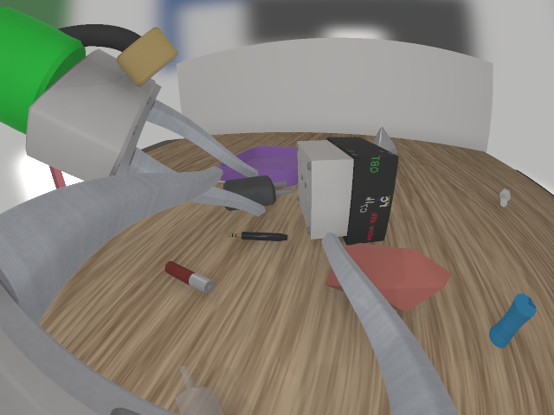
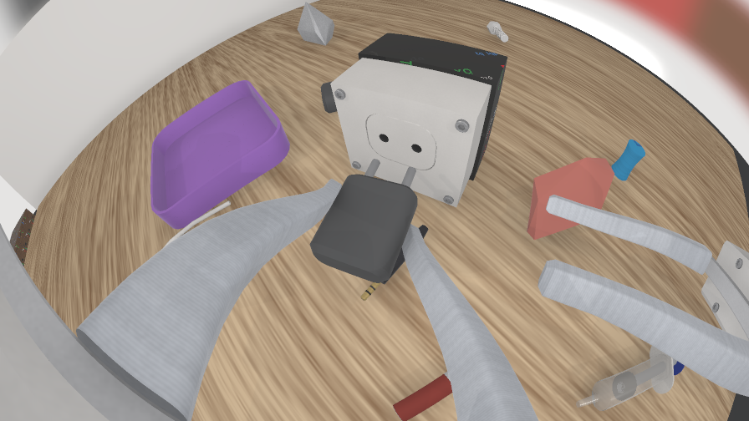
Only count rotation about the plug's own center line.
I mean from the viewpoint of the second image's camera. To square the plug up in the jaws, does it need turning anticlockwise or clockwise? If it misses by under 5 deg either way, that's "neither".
Clockwise
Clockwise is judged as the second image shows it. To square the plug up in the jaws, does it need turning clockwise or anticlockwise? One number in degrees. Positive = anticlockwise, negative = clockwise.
-29
